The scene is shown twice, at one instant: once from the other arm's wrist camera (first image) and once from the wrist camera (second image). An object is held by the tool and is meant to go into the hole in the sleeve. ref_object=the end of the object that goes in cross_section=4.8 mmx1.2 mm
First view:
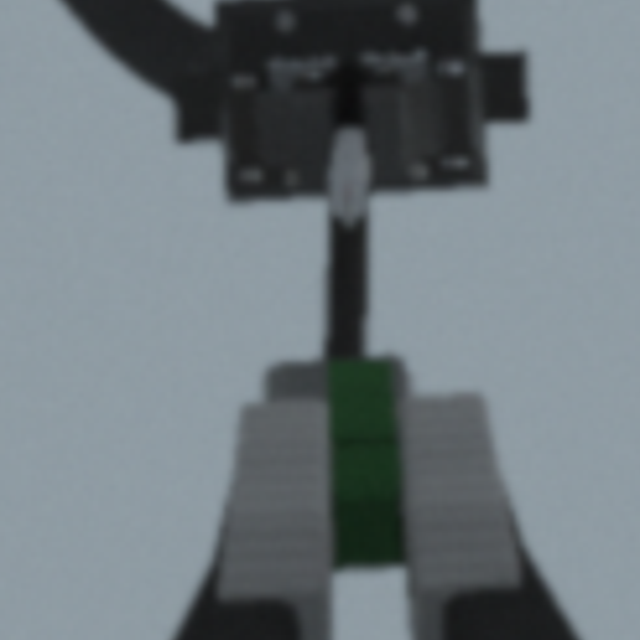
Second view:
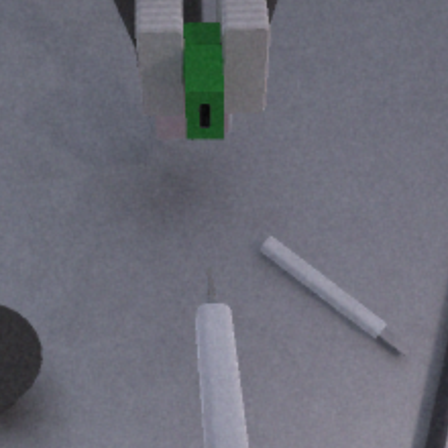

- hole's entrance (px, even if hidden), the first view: (360, 398)
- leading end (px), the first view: (347, 213)
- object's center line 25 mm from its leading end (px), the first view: (349, 185)
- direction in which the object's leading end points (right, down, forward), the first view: [0.01, 0.05, -1.00]
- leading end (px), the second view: (209, 277)
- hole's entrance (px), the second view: (204, 116)
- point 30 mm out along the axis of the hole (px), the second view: (209, 220)
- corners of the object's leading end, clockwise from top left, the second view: (206, 266), (212, 266), (211, 288), (205, 288)
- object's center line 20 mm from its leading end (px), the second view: (215, 338)
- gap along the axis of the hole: 38.8 mm
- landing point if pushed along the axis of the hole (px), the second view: (203, 140)
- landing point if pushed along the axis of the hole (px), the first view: (356, 358)
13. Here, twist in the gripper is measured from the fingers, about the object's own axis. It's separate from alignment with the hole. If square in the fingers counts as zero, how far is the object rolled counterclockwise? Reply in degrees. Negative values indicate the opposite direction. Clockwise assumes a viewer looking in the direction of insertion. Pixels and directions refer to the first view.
-1
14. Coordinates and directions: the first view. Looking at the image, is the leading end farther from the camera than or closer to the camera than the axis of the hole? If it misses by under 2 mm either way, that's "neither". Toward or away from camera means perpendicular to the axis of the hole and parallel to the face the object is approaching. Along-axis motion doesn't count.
closer
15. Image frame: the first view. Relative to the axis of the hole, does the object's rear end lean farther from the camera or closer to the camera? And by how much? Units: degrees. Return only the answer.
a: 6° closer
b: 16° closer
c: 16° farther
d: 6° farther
c
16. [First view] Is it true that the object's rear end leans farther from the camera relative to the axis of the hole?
yes
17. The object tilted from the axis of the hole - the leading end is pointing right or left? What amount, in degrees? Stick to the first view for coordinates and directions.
1° left
